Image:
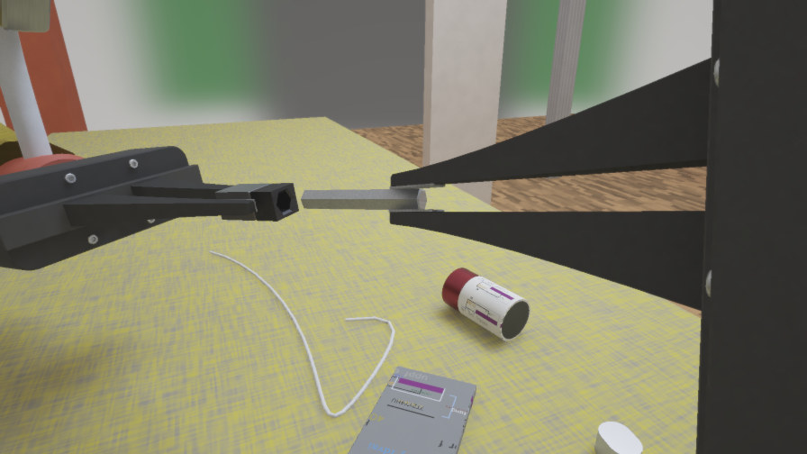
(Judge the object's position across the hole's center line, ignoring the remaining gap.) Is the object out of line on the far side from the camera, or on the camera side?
On the far side from the camera, 2.7 mm.

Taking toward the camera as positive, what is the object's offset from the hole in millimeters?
-2.7 mm

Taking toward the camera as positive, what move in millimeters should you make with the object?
2.7 mm

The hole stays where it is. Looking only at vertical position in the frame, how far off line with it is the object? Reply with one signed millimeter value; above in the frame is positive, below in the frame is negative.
+0.9 mm

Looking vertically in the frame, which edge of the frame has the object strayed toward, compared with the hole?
The top edge

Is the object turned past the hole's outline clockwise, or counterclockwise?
clockwise

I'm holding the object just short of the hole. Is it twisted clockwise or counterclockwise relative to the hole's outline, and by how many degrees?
Clockwise, 19 degrees.
